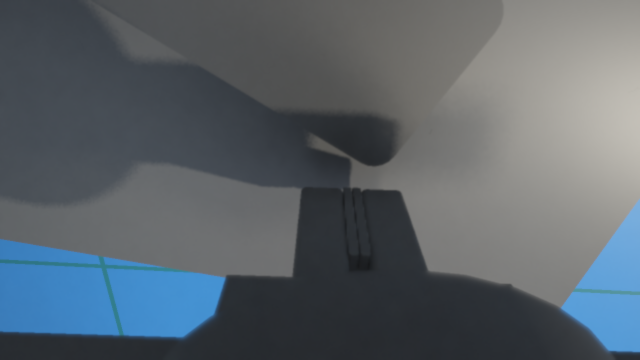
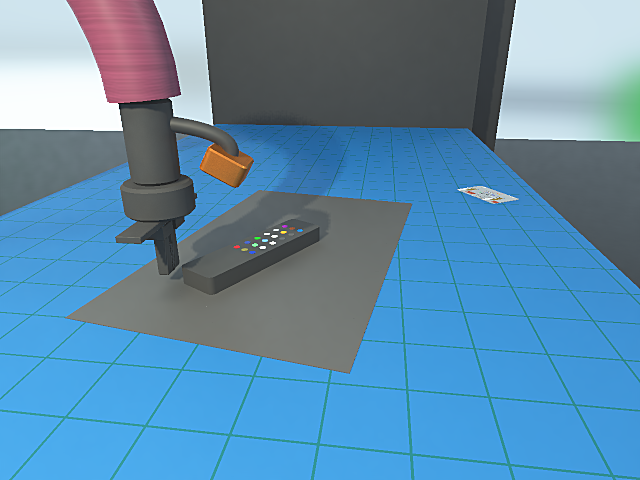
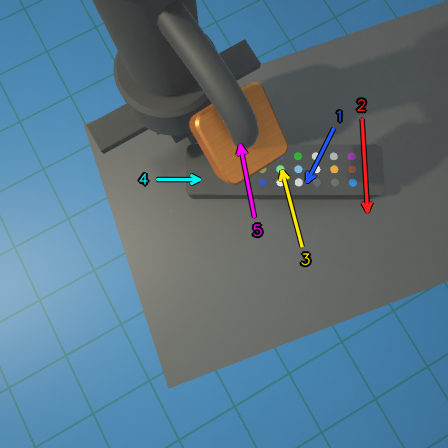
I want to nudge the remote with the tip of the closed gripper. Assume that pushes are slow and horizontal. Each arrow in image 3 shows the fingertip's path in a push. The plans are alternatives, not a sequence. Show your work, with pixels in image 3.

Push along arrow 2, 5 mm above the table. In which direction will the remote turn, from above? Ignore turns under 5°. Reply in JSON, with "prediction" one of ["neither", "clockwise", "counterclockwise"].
Center of mass: (282, 172)
Path: (362, 119) to (367, 211)
Looking along the push, its line passes 78 mm left of the center of mass.
Pushing on the left turns it clockwise.
Answer: {"prediction": "clockwise"}

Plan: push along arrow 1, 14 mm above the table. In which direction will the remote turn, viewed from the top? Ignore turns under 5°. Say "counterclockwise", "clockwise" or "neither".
Center of mass: (282, 172)
Path: (333, 128) to (307, 181)
Looking along the push, its line passes 23 mm left of the center of mass.
Pushing on the left turns it clockwise.
Answer: clockwise
